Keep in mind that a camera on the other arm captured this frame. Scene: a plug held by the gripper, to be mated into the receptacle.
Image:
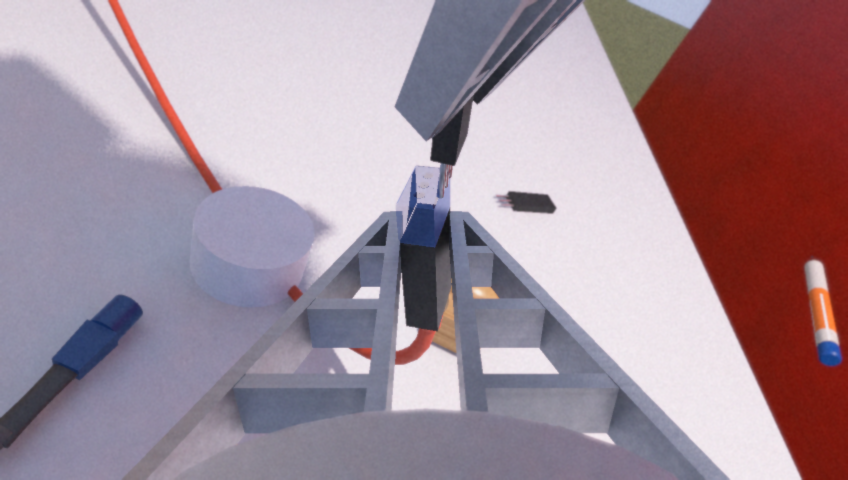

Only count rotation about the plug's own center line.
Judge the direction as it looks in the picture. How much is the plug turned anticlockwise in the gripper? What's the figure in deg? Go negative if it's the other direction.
20.3
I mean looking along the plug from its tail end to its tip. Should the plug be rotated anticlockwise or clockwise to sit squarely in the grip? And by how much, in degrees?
clockwise, 20.3°
